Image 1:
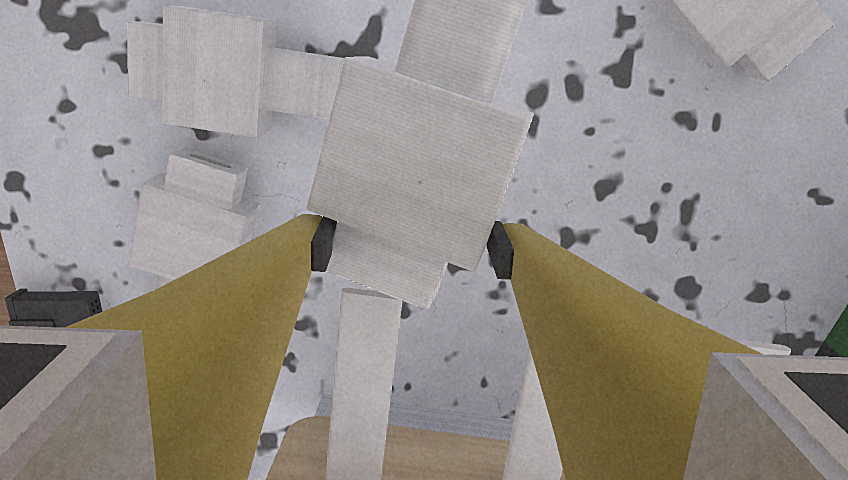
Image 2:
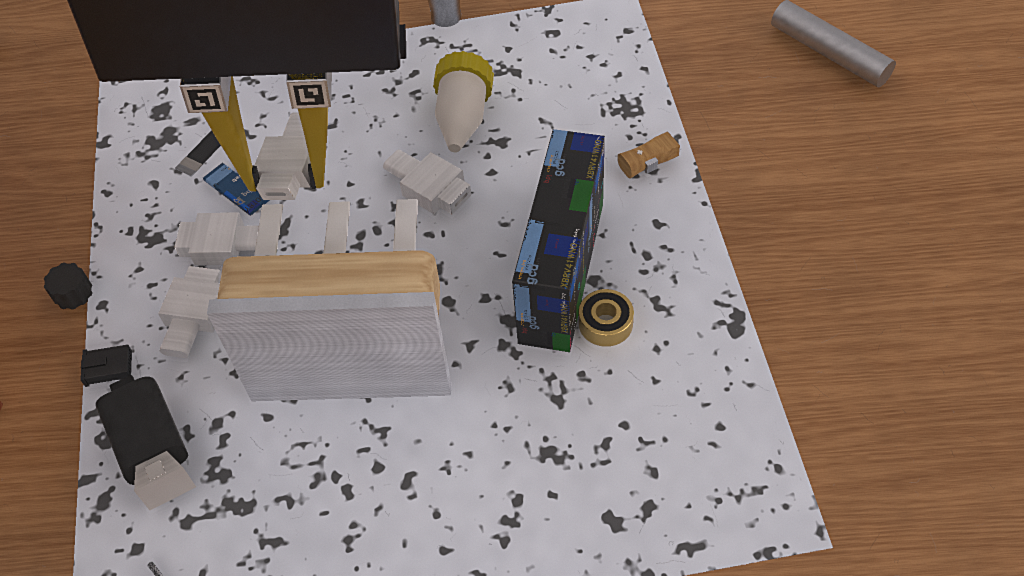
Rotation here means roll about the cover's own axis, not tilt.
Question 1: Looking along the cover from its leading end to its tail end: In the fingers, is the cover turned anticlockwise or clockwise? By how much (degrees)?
13 degrees anticlockwise
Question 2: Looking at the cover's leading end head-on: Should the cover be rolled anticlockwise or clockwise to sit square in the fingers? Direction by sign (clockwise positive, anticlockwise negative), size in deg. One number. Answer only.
13
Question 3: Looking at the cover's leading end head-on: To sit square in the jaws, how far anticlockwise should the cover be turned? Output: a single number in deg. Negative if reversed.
-13
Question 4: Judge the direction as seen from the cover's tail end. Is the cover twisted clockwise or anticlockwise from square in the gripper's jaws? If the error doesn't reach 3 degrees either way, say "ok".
clockwise
